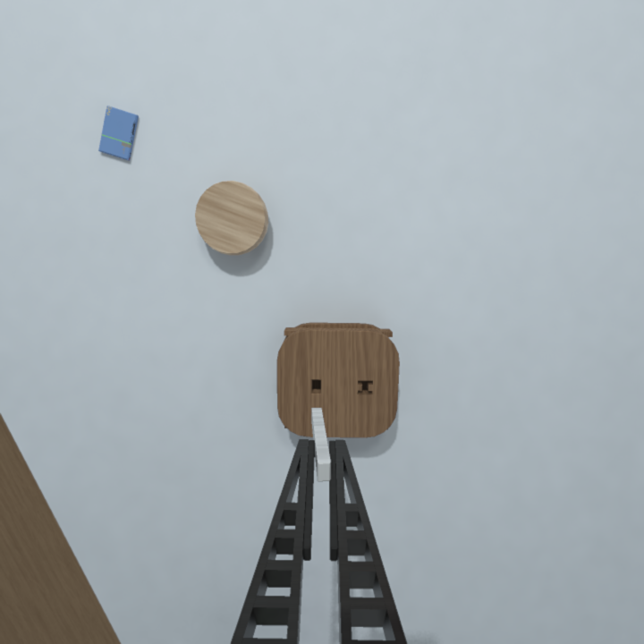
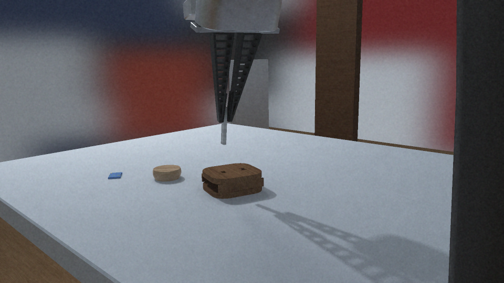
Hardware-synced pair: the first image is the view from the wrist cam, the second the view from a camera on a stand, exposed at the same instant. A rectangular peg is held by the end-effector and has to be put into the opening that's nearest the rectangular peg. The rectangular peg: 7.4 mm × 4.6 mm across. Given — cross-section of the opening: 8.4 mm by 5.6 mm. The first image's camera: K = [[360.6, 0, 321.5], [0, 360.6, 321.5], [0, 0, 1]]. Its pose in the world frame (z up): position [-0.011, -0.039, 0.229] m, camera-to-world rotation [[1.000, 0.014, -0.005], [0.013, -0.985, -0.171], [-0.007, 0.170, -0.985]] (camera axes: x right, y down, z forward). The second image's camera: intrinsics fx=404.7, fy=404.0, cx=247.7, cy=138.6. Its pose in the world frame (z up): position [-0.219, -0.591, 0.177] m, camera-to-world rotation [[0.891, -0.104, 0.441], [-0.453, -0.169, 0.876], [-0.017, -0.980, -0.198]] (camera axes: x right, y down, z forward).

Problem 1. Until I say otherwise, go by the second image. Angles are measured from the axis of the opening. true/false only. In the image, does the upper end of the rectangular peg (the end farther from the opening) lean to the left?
false

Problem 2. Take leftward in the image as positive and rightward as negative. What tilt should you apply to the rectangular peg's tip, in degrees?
-3.5°

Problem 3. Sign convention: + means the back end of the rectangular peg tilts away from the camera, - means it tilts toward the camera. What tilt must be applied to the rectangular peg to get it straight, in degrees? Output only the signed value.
-2.7

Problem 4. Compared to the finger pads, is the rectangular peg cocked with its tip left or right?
Left
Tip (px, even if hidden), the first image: (316, 414)
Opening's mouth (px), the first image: (316, 386)
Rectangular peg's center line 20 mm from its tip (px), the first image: (319, 433)
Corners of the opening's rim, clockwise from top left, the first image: (311, 380), (321, 380), (321, 393), (311, 393)
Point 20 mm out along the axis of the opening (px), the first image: (315, 400)
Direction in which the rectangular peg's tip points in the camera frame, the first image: [-0.07, -0.15, 0.99]
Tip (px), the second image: (223, 144)
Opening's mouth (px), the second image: (223, 171)
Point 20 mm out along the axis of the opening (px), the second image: (223, 157)
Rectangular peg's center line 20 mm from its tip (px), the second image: (224, 129)
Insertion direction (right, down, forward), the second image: [0.02, 0.98, 0.20]
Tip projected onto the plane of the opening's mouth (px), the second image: (224, 171)
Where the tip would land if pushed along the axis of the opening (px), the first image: (317, 387)
